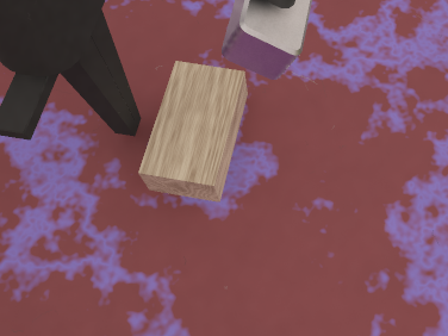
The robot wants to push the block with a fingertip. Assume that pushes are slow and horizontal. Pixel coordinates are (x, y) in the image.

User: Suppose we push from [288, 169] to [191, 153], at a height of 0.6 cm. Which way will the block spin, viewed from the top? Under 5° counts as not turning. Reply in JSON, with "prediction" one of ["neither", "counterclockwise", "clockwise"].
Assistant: {"prediction": "clockwise"}
